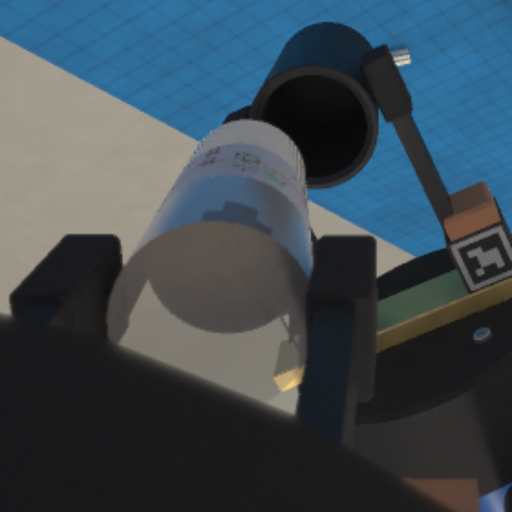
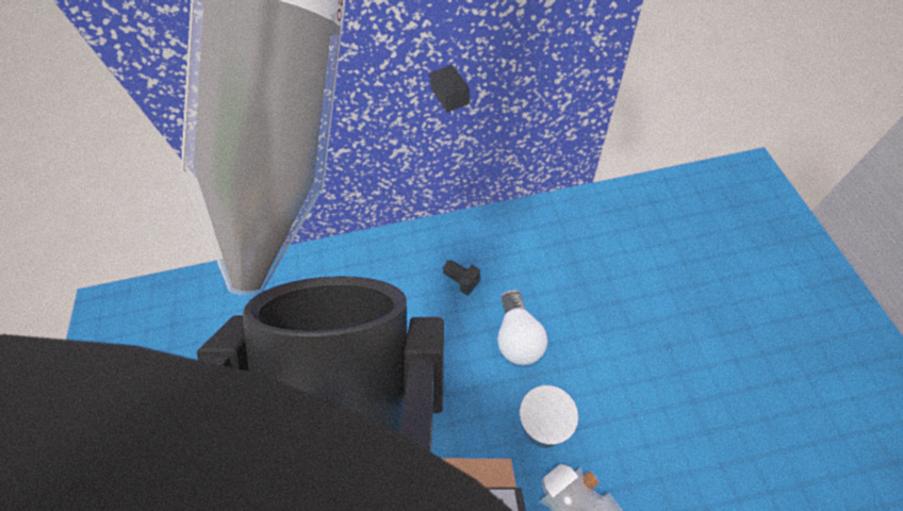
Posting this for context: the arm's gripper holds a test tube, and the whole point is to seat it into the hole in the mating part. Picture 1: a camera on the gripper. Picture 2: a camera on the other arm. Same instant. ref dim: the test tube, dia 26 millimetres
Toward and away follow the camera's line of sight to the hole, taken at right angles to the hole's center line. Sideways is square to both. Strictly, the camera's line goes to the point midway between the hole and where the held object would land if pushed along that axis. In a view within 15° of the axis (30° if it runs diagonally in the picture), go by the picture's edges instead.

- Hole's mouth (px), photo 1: (313, 128)
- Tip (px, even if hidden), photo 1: (252, 156)
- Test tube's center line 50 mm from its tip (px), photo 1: (240, 206)
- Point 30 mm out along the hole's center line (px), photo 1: (302, 168)
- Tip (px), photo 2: (246, 290)
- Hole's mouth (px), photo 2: (327, 300)
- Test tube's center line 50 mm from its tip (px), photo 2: (268, 37)
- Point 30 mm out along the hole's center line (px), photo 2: (319, 154)
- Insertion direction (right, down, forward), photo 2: [-0.02, 0.96, 0.28]
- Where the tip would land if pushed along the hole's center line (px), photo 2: (246, 299)
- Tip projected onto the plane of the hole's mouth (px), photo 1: (253, 154)
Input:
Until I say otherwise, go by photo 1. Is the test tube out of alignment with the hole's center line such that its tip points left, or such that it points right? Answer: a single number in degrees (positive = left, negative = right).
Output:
3
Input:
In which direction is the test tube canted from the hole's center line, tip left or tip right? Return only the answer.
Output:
Left
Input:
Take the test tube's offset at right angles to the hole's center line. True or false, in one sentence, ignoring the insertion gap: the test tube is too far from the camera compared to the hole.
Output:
True, it is too far from the camera.
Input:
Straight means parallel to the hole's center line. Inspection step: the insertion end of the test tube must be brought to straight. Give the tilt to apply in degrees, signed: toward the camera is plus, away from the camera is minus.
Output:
9°
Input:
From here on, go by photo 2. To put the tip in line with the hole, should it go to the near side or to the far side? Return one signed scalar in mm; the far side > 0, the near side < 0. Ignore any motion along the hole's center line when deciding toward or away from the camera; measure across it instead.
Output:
-5.6
